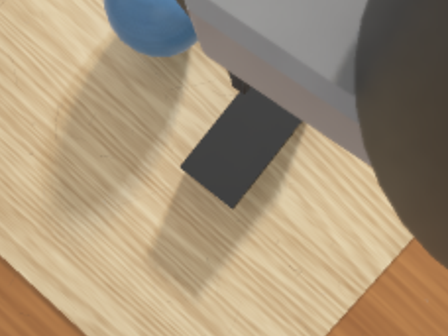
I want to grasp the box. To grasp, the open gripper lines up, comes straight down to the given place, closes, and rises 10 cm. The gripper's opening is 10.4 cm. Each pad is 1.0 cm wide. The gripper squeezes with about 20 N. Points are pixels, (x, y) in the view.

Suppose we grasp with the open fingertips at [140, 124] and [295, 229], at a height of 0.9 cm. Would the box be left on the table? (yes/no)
no
